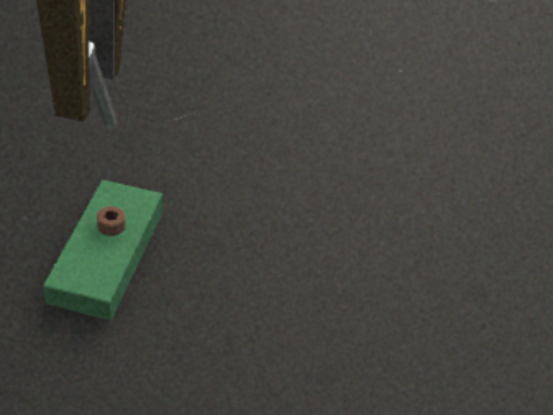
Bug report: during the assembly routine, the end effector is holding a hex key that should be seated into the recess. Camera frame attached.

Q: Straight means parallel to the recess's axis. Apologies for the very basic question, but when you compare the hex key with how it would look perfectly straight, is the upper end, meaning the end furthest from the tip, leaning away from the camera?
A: No
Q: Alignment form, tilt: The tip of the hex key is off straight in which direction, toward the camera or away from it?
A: The tip is off straight by 18.0° away from the camera.
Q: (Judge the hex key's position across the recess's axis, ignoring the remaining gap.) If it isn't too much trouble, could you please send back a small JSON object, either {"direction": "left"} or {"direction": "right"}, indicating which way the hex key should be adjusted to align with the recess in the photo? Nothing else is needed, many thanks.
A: {"direction": "left"}
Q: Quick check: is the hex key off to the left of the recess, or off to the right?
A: It's off to the right.
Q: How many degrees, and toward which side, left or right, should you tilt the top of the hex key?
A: 9.3 degrees, right
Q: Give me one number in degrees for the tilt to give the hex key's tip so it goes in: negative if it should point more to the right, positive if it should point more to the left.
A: +9.3°
